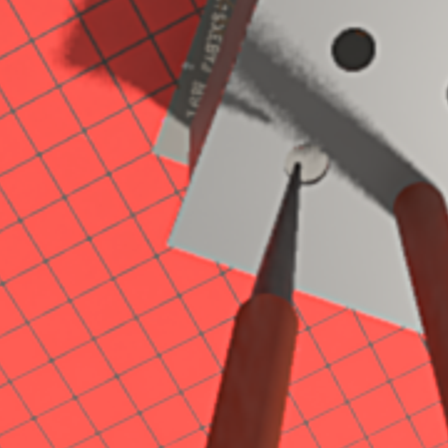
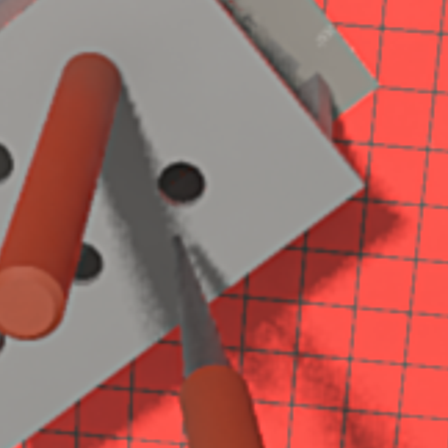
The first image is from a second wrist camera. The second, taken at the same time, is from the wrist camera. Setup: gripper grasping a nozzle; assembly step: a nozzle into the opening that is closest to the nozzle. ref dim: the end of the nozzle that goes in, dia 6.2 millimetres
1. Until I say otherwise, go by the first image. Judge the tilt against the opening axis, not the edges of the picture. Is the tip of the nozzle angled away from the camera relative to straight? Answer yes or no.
no
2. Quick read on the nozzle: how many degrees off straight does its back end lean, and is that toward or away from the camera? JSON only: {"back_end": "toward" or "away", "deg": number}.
{"back_end": "away", "deg": 3}
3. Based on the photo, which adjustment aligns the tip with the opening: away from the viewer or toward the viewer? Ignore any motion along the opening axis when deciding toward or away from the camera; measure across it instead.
away
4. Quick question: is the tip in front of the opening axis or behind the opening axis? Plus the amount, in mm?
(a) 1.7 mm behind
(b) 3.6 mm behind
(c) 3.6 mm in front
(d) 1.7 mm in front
c
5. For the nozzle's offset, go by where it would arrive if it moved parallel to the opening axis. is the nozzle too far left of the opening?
yes
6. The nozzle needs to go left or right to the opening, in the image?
Right
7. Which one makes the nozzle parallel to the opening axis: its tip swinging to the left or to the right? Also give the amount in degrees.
7 deg left
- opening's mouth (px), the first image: (306, 164)
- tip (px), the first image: (297, 166)
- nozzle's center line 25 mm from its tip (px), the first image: (283, 240)
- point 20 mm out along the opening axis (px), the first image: (313, 212)
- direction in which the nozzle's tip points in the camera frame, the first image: [0.12, -0.57, 0.81]
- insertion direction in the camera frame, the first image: [0.00, -0.52, 0.86]
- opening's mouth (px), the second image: (181, 184)
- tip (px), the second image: (177, 239)
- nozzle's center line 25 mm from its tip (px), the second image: (194, 313)
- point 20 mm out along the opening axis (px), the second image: (174, 237)
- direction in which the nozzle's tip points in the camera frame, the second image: [-0.13, -0.52, 0.84]
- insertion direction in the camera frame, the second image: [0.00, -0.52, 0.86]
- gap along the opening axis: 10.3 mm
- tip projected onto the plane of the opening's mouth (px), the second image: (181, 211)
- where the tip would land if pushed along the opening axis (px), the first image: (294, 142)
